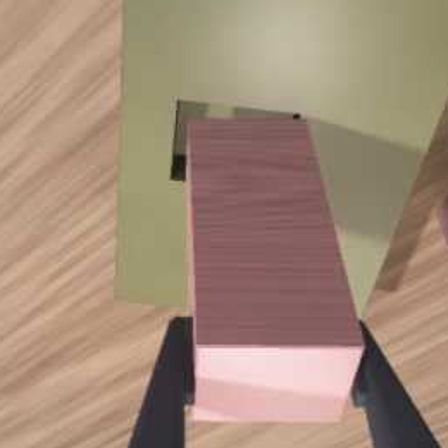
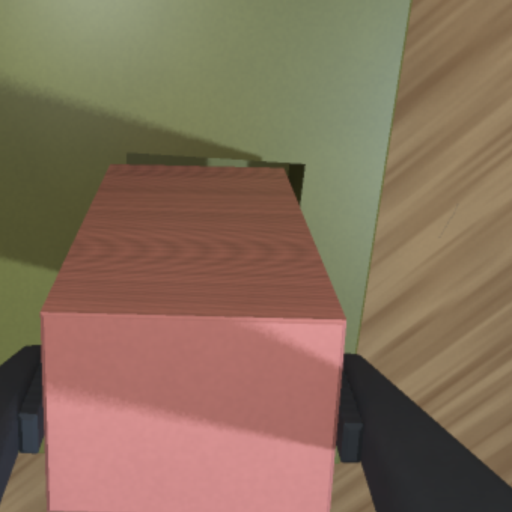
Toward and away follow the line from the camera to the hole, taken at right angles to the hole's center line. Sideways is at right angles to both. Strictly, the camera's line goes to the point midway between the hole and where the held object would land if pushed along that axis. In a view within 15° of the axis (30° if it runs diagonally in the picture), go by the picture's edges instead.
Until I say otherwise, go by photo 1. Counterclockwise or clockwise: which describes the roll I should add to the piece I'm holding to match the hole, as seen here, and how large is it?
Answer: Clockwise, 3.5°.
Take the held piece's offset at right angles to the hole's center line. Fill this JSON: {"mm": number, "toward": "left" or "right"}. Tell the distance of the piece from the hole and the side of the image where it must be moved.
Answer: {"mm": 3.2, "toward": "left"}
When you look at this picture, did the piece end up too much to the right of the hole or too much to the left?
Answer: right
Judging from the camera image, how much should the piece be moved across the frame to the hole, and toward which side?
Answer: 3.2 mm toward the left
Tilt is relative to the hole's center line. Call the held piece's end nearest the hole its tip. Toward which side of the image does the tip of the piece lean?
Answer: Left
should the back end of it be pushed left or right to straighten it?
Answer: left
